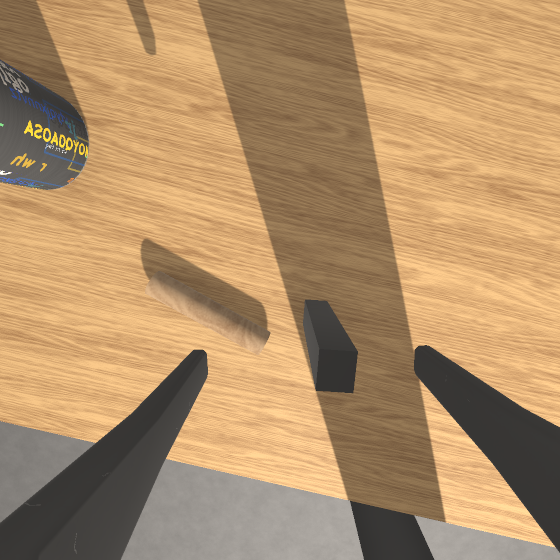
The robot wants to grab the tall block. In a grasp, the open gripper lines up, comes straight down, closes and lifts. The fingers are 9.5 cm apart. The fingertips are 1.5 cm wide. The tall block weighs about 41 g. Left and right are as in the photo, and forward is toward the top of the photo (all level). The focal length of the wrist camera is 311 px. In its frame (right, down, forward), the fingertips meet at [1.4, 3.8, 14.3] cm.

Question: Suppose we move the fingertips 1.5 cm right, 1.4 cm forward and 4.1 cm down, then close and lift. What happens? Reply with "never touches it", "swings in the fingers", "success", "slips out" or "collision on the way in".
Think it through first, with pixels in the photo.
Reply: Open fingertips: [249, 311] and [412, 308]
Their height above the table: 8.0 cm
Way in: clear.
Between the pads: nothing. They close 0.3 cm to the side of it.
Answer: never touches it
